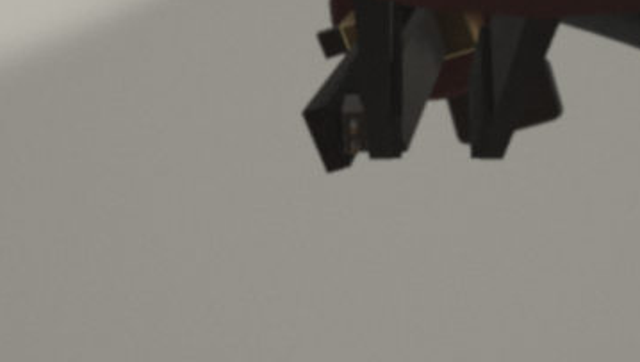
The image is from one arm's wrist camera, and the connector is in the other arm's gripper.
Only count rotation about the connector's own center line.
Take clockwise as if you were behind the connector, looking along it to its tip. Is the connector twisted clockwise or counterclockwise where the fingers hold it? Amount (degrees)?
18° counterclockwise
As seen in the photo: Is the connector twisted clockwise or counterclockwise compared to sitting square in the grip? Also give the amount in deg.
18° clockwise
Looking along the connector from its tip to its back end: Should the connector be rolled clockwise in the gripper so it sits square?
No
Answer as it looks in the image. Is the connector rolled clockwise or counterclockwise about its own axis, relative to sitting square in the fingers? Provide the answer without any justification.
Clockwise
